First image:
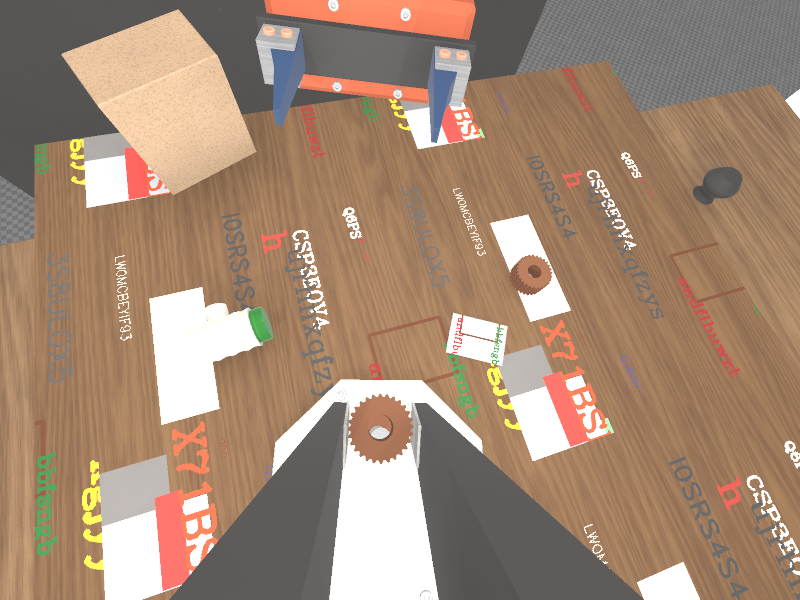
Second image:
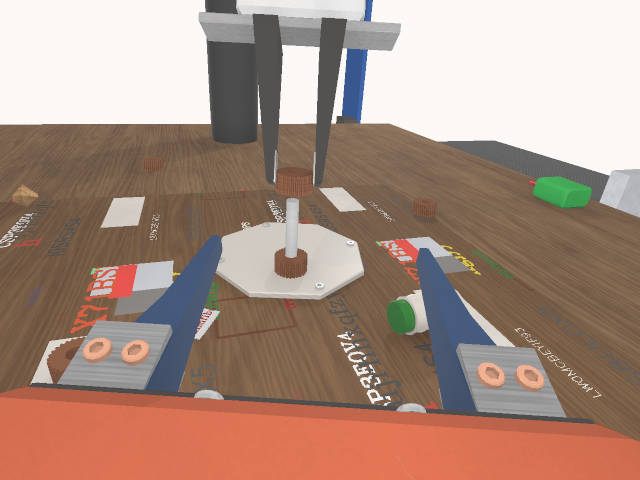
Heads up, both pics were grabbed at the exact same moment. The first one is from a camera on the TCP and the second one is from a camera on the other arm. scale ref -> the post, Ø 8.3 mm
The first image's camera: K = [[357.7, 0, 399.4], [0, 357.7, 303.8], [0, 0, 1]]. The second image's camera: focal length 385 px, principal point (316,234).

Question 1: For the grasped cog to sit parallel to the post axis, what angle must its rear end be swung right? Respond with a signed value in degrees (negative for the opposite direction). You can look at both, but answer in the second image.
-1

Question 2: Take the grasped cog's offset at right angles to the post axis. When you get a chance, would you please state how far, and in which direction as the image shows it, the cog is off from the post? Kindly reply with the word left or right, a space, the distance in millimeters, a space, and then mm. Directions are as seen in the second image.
right 0.7 mm

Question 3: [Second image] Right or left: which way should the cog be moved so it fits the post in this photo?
left

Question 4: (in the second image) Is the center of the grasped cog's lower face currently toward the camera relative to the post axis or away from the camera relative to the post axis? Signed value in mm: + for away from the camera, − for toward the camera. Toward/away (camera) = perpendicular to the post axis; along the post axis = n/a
-4.6

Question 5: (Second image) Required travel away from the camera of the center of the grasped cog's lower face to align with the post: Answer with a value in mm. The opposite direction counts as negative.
4.6

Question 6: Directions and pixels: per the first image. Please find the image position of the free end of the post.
(380,438)

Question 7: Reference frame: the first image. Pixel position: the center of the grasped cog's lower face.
(379,426)

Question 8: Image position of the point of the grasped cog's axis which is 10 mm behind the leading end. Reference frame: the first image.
(380,427)

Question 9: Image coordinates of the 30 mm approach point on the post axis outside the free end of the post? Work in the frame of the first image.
(384,442)

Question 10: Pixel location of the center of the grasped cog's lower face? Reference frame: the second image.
(294,190)

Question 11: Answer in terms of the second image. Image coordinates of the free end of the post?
(292,200)

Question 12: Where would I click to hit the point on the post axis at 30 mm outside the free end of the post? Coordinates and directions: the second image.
(294,154)

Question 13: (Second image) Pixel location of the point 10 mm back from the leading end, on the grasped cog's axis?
(294,175)

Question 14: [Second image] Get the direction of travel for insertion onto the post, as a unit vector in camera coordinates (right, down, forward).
[-0.06, 0.90, 0.43]

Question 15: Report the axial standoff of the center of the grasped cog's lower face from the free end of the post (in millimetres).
8.2 mm

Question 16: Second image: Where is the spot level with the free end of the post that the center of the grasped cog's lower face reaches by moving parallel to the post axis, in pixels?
(293,202)

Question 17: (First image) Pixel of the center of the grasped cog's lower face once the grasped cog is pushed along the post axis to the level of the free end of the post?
(379,426)

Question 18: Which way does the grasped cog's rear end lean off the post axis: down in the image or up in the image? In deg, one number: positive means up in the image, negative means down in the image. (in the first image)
-1
